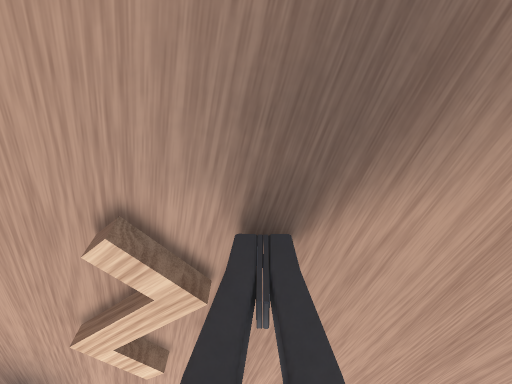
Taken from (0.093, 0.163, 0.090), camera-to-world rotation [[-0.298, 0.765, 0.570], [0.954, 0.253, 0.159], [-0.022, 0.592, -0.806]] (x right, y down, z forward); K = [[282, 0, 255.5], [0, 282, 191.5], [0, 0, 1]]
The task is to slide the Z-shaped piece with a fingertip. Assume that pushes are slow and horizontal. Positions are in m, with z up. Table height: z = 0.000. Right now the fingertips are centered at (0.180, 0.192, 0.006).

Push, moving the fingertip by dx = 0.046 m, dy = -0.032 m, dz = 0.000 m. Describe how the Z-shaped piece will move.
It slides along with almost no turn.
